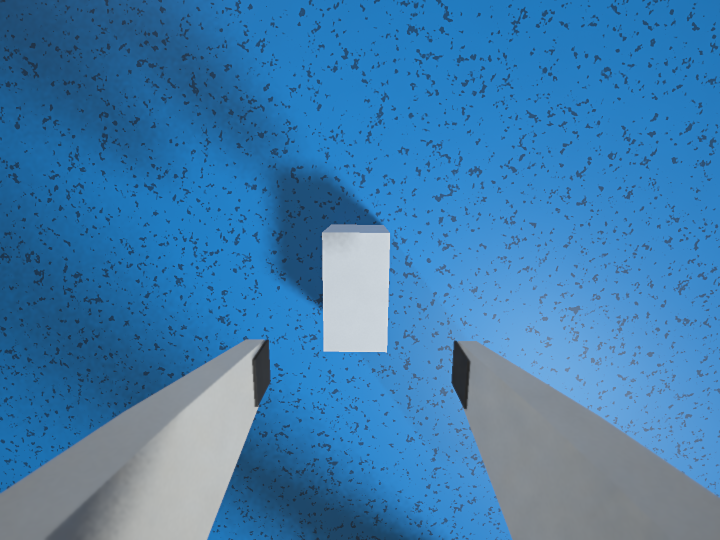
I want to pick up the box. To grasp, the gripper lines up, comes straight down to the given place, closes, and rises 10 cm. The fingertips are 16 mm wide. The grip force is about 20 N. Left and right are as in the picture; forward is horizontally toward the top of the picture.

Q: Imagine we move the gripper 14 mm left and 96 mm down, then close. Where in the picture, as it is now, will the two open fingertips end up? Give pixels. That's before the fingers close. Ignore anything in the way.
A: [287, 289] and [390, 289]

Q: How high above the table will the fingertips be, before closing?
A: 28 mm

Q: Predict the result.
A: It's held firmly, and lifts cleanly.

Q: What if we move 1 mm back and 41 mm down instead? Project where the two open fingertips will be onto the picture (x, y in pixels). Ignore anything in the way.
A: [293, 321] and [430, 322]

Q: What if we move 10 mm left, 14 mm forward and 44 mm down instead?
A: [272, 288] and [408, 289]

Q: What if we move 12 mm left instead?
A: [235, 360] and [418, 361]

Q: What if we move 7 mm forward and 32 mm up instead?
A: [236, 391] and [485, 393]

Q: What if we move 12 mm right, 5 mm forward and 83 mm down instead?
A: [327, 287] and [437, 288]

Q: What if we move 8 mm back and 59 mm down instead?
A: [300, 322] and [422, 323]

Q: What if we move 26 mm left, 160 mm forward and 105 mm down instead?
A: [257, 4] and [372, 4]

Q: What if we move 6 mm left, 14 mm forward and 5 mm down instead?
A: [253, 316] and [433, 317]
